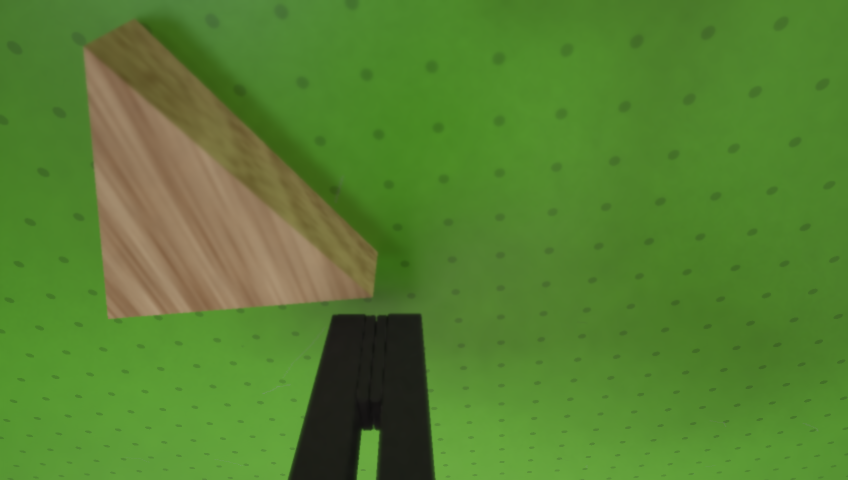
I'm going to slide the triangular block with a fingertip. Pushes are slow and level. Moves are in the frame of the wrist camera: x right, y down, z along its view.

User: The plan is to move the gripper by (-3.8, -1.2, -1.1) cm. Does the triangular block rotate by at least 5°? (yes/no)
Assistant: yes

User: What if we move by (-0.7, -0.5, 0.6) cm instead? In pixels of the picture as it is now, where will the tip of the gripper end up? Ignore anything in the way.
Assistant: (350, 302)
